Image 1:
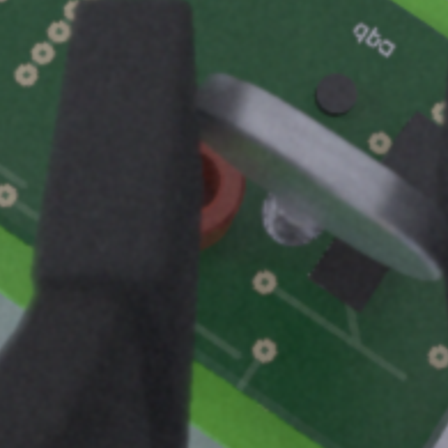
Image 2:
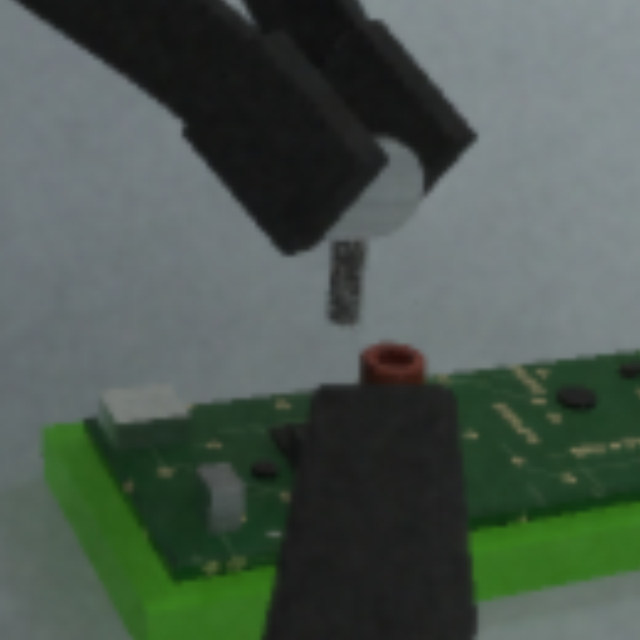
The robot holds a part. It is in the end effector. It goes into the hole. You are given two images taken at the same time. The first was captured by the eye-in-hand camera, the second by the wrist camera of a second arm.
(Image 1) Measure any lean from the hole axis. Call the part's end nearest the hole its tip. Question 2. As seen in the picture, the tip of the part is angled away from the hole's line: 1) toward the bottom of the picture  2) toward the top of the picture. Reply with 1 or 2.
2
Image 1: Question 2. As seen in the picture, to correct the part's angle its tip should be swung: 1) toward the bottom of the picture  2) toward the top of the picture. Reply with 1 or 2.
1
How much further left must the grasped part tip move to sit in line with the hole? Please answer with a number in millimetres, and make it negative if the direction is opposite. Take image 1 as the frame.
7.9
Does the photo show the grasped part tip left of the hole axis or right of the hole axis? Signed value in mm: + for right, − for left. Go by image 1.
7.9
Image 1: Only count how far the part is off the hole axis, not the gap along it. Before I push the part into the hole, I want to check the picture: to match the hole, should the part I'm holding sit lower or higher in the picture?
higher
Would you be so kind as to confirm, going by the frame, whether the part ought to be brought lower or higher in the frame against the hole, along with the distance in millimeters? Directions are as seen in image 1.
Higher, 4.1 mm
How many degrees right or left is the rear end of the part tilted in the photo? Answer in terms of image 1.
2° left.
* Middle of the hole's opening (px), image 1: [188, 179]
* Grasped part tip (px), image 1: [293, 215]
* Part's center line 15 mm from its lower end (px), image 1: [313, 189]
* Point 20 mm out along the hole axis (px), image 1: [202, 127]
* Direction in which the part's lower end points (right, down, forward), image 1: [-0.09, 0.20, 0.98]
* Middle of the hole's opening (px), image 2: [394, 357]
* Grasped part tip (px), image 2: [344, 320]
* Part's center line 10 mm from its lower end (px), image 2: [348, 253]
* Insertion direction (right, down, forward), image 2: [-0.17, 0.84, 0.52]
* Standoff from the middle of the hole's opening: 7.4 mm
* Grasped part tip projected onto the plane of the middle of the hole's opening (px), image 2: [340, 366]
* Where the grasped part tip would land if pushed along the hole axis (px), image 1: [282, 229]
